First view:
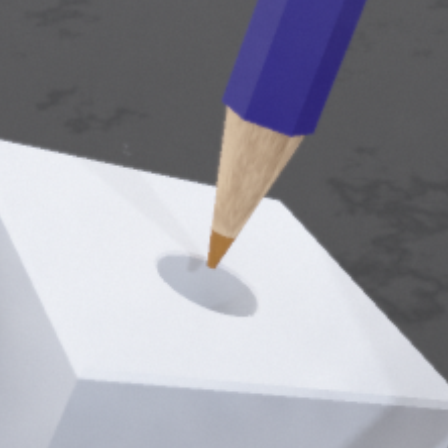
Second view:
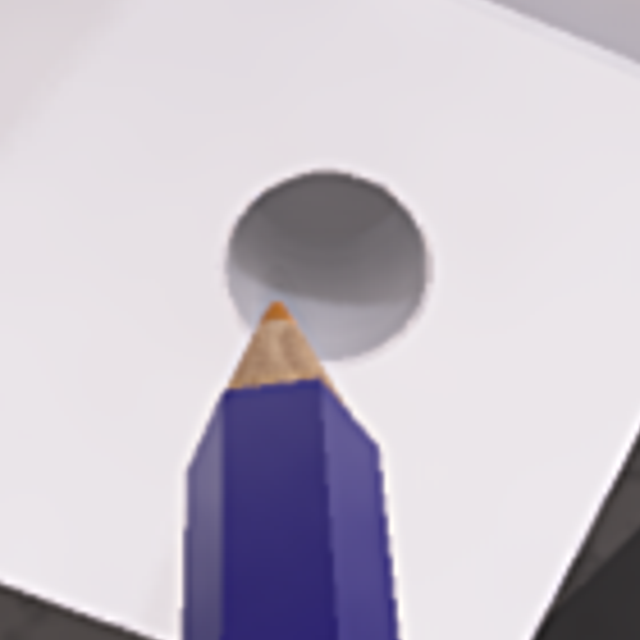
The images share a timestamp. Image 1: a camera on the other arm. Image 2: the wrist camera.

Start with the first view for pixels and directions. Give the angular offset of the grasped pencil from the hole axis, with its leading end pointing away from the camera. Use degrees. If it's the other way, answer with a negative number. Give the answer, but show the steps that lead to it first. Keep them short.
If it were straight, the grasped pencil would be seen about 67° from end-on
It's seen about 67° from end-on
Its tail end leans 67 - 67 = 0°
So: 0
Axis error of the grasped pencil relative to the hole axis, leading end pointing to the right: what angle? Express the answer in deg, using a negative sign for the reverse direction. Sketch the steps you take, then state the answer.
Leading end at (211, 266)
20 mm back along its center line: (270, 110)
If it were straight, that would be at (282, 115)
The difference has a component of 13.5 px to the left
At about 9.06 px/mm, that's 13.5 / 9.06 = 1.5 mm
Its tail end leans asin(1.5 / 20) = 4° that way, so its leading end points to the right
So: 4
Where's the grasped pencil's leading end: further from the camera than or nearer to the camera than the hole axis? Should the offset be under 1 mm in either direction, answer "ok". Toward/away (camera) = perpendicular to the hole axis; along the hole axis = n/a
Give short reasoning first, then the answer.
The first view: leading end at (211, 266), hole at (209, 282)
The second view: leading end at (276, 308), hole at (326, 269)
Let g be the gap along the axis, d the offset away from the first view's camera, and s the offset to the right in the first view
s ≈ -0.6 mm
In the first view it looks 1.8 mm out along the axis: 0.91 g + 0.4 d = 1.8
In the second view it looks -3.1 mm across the axis (right is positive): -0.86 d - 0.52 s = -3.1
Solving: g = 0.2 mm, d = 4.0 mm
So: Further
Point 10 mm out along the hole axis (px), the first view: (244, 207)
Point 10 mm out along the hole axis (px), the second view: (326, 331)
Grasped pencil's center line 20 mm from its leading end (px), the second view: (282, 466)
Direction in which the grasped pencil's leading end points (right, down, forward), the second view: [0.00, -0.53, 0.85]
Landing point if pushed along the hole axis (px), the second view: (276, 307)
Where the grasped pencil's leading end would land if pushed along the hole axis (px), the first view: (210, 267)
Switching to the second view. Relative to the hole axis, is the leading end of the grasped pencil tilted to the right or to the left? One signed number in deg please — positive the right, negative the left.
-2
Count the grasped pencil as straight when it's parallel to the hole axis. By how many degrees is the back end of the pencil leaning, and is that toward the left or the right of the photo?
2°, toward the right.
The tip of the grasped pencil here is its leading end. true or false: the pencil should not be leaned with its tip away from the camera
false
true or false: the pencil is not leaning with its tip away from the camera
true
